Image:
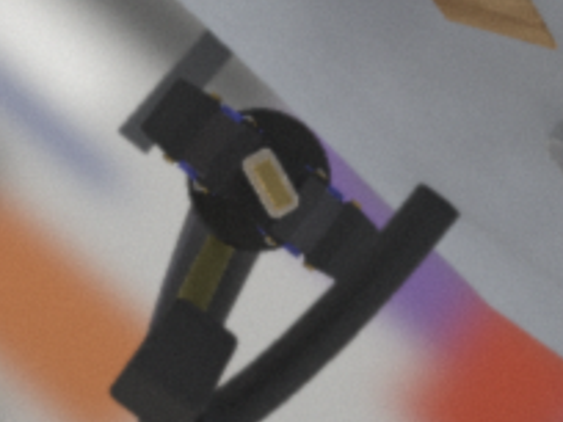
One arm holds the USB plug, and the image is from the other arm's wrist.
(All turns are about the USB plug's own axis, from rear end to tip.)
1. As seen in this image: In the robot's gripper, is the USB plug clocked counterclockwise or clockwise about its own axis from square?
clockwise
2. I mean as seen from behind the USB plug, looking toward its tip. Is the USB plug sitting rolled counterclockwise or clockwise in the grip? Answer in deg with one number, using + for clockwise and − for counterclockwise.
-23
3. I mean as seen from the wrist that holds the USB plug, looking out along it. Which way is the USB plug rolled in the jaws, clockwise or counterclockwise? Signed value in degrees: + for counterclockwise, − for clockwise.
23
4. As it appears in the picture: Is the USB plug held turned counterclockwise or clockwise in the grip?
clockwise
